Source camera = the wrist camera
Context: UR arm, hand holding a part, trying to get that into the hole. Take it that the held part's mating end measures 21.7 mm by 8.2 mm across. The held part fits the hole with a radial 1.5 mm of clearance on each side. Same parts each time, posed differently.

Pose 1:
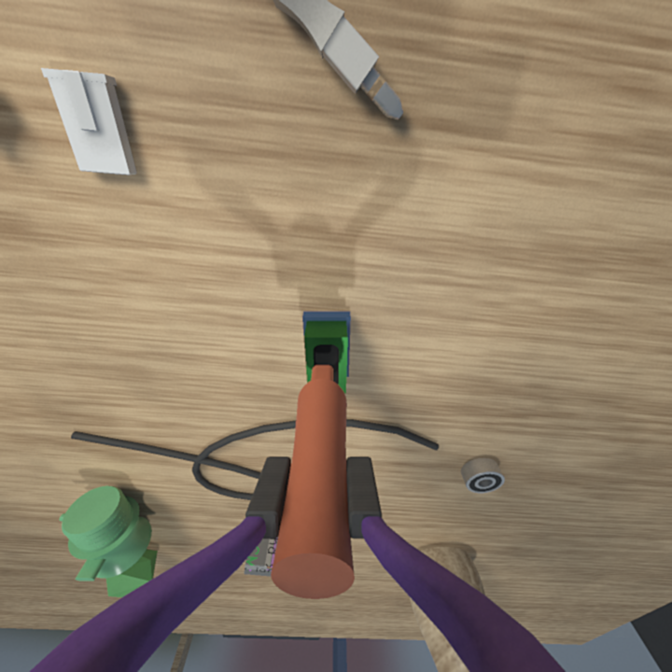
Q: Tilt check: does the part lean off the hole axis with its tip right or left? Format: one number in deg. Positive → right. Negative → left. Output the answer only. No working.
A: 0

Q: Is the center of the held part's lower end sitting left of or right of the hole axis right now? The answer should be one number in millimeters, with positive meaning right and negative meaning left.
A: -0.9

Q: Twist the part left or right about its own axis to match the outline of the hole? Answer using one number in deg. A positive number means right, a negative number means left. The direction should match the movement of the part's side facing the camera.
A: 0

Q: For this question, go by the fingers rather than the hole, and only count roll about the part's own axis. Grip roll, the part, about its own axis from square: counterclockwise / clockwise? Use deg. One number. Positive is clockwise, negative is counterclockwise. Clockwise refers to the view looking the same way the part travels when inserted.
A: 0

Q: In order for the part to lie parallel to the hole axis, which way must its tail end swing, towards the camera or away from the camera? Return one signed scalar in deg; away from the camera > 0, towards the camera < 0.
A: 0

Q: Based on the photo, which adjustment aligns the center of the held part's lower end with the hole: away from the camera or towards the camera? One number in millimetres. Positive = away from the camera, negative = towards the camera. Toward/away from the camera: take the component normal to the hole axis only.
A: -0.2
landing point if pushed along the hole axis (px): (324, 367)

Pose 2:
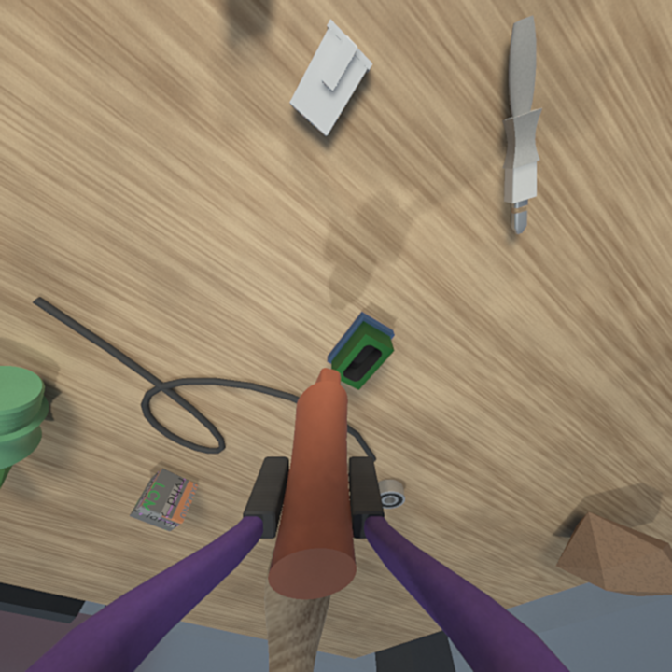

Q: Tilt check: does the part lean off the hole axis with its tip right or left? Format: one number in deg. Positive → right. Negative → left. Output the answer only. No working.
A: 0

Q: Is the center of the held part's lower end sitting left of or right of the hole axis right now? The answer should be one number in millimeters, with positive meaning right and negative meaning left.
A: -18.7

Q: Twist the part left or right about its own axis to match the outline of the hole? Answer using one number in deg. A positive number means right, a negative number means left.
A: 11

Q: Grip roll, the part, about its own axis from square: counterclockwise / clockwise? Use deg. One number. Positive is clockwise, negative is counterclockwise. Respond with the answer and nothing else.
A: 22

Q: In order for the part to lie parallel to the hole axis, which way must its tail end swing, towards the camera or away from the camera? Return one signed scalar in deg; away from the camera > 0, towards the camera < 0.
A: 2

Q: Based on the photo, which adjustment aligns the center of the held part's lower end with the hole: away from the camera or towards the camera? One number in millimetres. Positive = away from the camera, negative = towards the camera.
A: 11.7
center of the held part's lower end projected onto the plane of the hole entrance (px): (325, 347)

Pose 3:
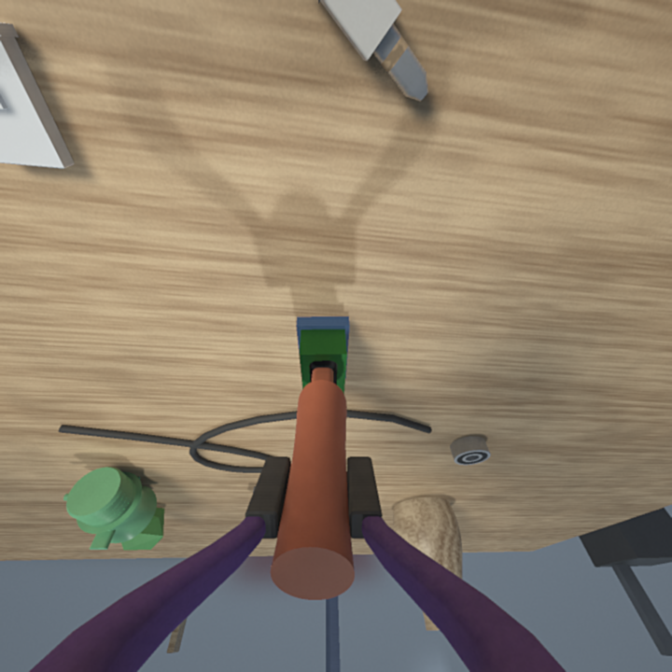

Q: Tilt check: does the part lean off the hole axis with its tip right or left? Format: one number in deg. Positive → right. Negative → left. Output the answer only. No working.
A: 2

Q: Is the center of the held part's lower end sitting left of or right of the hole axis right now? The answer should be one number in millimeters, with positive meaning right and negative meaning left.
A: 0.0

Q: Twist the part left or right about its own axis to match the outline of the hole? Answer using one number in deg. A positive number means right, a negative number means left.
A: 1

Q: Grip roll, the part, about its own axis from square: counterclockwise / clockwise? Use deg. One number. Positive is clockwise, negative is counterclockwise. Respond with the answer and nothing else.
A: 0

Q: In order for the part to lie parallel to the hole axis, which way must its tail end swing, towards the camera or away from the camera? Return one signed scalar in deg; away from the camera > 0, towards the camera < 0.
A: 14

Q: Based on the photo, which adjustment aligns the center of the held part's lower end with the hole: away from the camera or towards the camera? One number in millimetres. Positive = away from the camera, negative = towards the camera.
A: -1.9
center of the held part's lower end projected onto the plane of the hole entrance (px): (323, 382)

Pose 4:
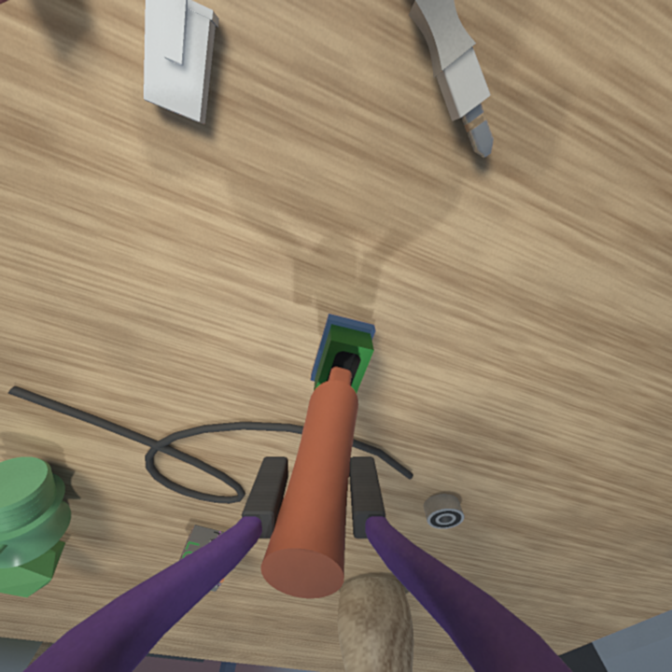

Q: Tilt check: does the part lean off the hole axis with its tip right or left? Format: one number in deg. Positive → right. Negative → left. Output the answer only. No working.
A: 7

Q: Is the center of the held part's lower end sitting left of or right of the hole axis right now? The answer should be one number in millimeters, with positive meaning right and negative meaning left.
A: -2.2

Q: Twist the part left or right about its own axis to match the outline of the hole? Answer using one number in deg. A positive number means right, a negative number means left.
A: 2

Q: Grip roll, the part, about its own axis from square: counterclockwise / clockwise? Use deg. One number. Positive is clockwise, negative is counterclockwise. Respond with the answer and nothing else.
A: 13

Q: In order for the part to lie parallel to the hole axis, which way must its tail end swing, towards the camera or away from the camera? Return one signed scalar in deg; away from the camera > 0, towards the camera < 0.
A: -1

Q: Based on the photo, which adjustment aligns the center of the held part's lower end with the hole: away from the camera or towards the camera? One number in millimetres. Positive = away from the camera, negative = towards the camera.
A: -1.6
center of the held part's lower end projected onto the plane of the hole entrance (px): (336, 378)

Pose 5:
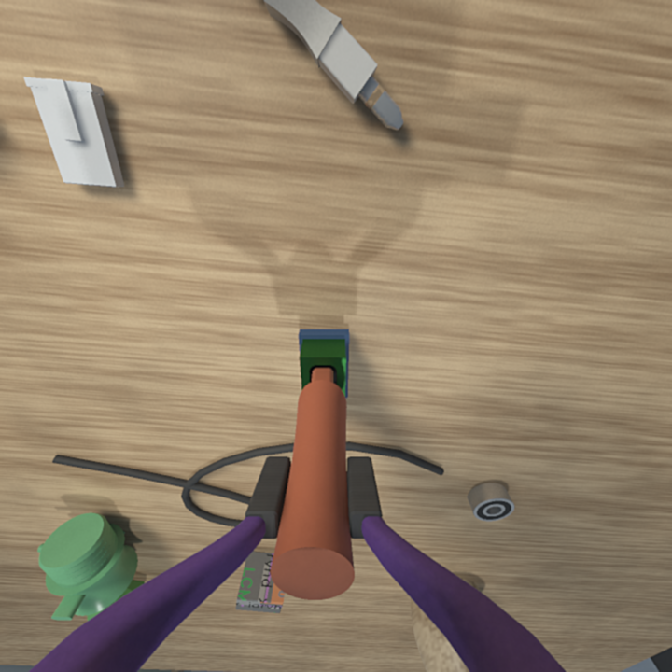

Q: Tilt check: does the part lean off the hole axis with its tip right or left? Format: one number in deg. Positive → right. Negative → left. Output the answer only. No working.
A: 0

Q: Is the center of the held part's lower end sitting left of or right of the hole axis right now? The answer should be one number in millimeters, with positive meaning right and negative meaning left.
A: 0.0

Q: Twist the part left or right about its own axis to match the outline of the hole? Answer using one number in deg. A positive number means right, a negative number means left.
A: 0

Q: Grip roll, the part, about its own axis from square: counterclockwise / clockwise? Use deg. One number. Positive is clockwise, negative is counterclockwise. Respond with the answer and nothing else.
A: 0

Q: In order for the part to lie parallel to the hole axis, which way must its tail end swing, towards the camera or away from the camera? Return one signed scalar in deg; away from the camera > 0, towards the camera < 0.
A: 0

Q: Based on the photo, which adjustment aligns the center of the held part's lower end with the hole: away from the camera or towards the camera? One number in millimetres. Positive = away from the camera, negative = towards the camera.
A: 0.5
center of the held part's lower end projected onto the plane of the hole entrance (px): (323, 387)

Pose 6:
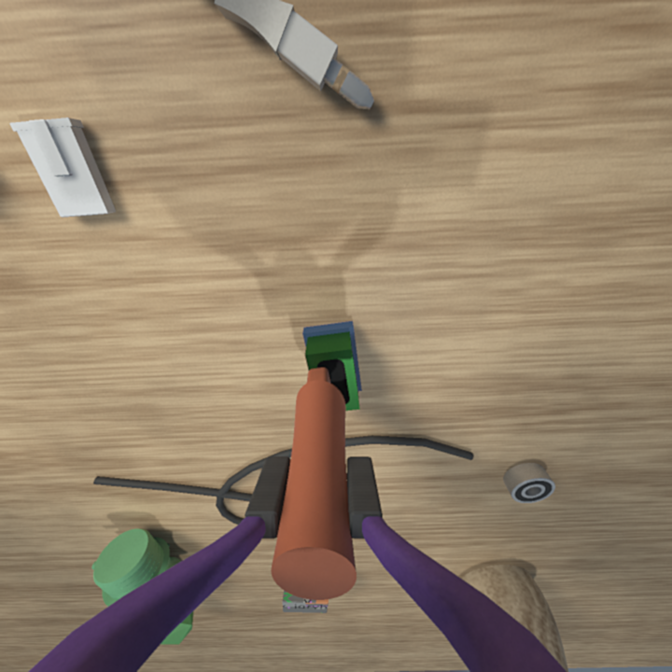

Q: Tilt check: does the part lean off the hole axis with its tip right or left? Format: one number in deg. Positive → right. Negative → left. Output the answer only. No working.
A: -1

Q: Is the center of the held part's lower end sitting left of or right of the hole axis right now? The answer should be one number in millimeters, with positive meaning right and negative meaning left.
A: -5.1

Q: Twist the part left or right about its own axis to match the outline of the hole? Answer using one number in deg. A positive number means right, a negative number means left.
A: 0

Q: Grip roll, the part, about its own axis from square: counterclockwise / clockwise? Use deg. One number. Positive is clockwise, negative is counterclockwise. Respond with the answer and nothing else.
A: -8

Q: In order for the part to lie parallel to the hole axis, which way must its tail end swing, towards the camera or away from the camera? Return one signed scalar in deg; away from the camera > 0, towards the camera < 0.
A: 0

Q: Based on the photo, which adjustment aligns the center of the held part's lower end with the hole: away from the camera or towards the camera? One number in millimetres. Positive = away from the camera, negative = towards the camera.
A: -2.3
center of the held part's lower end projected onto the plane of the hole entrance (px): (321, 387)

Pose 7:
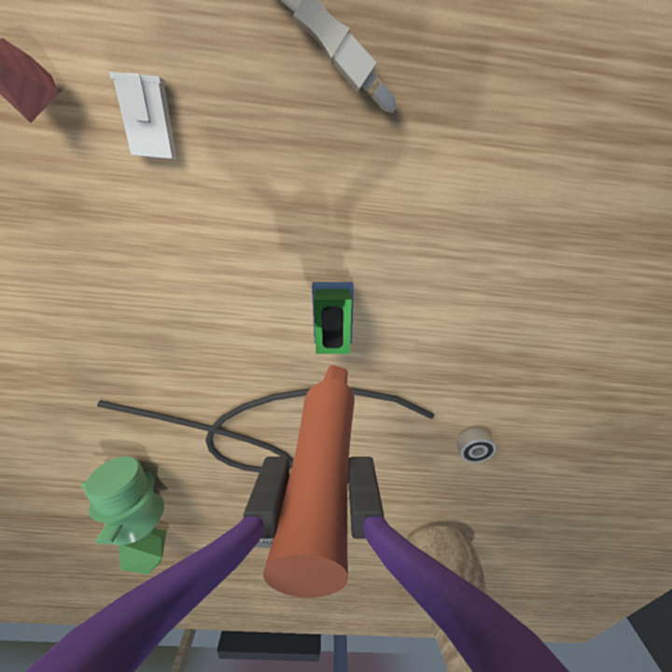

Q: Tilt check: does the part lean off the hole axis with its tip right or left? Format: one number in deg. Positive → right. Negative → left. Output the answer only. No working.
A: 5

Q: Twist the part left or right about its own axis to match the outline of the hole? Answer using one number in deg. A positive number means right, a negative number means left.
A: -18

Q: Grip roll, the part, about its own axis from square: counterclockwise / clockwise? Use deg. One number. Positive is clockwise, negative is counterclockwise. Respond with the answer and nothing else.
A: 18

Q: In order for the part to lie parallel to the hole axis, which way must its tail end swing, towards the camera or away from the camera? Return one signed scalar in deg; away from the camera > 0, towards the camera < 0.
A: -3

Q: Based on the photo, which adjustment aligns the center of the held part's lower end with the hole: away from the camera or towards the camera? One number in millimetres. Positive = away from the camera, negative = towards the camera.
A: -6.6
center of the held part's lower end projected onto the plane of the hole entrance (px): (332, 339)

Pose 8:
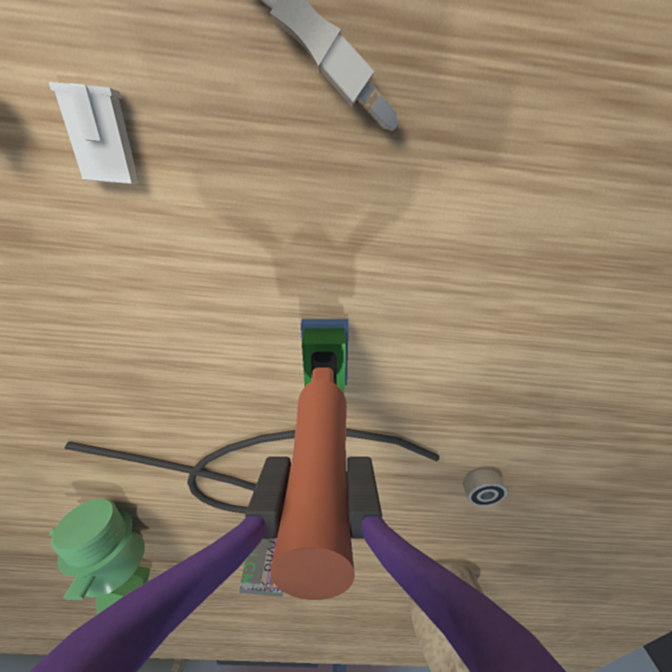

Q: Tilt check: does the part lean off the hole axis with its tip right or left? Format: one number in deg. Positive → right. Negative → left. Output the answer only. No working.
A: 0

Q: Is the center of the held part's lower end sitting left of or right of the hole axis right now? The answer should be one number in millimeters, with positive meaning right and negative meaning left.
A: 0.0

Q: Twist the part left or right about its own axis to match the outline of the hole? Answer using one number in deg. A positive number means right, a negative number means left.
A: 0

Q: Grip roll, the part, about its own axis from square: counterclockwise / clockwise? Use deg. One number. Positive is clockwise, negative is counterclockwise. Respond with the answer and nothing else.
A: 0

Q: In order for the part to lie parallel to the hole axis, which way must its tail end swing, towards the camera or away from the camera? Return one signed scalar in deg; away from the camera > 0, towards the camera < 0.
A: 0

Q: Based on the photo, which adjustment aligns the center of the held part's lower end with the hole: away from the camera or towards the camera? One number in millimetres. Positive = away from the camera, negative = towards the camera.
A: 0.0
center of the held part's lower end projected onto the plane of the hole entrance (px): (324, 374)
